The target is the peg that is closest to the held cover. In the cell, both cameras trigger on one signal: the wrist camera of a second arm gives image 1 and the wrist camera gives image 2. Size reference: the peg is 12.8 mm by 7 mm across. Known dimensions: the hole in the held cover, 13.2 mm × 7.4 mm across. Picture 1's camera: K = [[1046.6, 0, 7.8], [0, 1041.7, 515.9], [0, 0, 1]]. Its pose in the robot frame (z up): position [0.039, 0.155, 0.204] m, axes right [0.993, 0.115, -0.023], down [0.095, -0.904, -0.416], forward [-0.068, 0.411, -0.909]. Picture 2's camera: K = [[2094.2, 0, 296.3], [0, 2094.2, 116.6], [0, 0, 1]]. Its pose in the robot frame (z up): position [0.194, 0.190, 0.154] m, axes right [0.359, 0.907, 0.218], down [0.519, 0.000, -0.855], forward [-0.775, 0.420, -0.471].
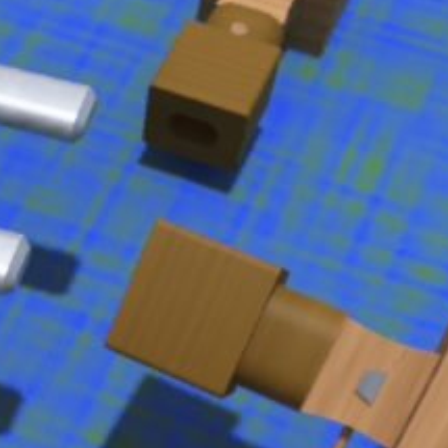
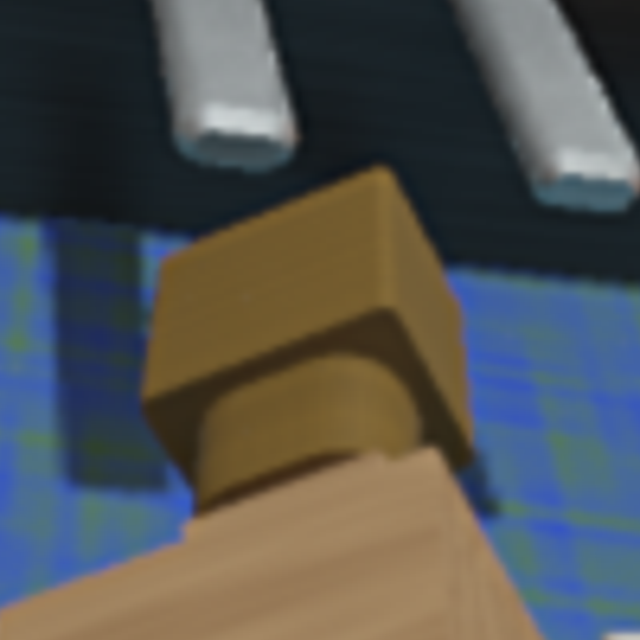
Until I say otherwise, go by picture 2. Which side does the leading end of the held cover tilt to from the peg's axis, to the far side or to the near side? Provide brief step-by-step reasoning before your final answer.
If it were straight, the held cover would be seen about 36° from end-on
It's seen about 33° from end-on
Its tail end leans 36 - 33 = 3° to the near side, so its leading end points to the far side
=> Far side
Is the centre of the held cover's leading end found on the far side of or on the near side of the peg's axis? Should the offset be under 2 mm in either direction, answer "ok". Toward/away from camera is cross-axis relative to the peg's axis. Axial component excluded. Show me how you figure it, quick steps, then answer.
Picture 2: leading end at (311, 286), peg at (238, 146)
Picture 1: leading end at (139, 284), peg at (22, 268)
Let g be the gap along the axis, d the offset away from picture 2's camera, and s the offset to the right in picture 2
s ≈ 3.9 mm
In picture 2 it looks 14.7 mm out along the axis: 0.53 g + 0.85 d - 0.01 s = 14.7
In picture 1 it looks 21.7 mm out along the axis: 0.98 g + 0.21 d + 0.05 s = 21.7
Solving: g = 21.0 mm, d = 4.2 mm
=> Far side
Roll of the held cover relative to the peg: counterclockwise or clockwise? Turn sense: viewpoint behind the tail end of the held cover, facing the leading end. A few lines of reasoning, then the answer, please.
Across its leading end, its midline runs from (198, 331) to (427, 240)
Matched to the peg, that would run from (187, 261) to (434, 310)
So it's rolled about 39° counterclockwise
=> Counterclockwise
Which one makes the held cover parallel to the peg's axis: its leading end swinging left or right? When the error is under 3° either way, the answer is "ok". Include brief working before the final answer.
Leading end at (311, 286)
30 mm back along its center line: (307, 481)
If it were straight, that would be at (362, 490)
The difference has a component of 51.3 px left
At about 11.87 px/mm, that's 51.3 / 11.87 = 4.3 mm
Its tail end leans asin(4.3 / 30) = 8° that way, so its leading end points right
=> Left
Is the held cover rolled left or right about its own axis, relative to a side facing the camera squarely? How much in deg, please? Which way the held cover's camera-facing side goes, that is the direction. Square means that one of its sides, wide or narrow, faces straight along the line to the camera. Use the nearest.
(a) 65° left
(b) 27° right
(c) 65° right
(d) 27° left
d
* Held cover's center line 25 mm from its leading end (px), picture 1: (264, 338)
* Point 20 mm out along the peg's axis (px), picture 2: (261, 254)
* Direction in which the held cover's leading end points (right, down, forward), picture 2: [0.02, -0.48, 0.88]
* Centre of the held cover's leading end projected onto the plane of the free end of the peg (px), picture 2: (282, 171)
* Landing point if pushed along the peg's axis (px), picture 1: (32, 255)
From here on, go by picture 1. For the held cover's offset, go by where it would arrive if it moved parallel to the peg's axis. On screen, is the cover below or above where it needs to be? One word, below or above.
above
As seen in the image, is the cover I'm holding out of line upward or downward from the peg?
upward
